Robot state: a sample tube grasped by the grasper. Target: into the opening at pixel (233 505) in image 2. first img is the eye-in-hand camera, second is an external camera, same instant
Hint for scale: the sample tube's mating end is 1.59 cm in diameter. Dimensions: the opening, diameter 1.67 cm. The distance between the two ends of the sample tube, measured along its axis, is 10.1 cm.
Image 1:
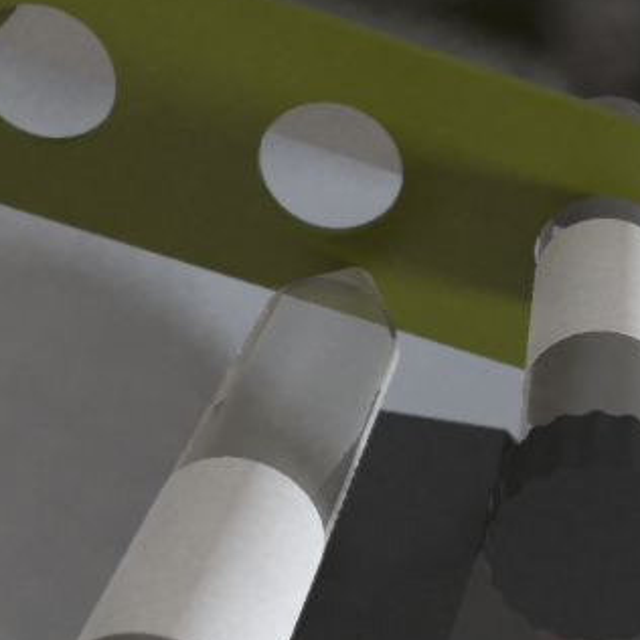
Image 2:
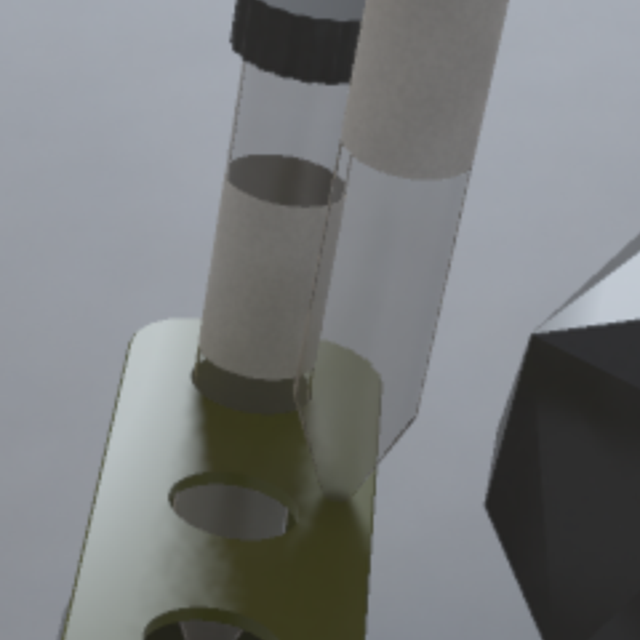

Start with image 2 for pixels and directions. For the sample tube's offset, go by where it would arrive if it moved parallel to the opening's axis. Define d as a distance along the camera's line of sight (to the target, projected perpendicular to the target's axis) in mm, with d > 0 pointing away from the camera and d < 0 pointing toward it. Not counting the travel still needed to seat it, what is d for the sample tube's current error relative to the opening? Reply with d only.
7.2

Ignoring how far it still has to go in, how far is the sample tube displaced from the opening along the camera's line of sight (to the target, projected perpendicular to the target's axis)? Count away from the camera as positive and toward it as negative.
+7.2 mm

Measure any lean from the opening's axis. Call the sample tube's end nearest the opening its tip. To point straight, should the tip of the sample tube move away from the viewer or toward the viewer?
toward

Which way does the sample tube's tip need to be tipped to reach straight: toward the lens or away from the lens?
Toward the lens, by 5°.

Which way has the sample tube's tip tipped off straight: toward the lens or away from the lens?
Away from the lens, by 5°.

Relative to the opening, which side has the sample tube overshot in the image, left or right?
Right

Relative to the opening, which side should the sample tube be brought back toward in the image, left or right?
Left
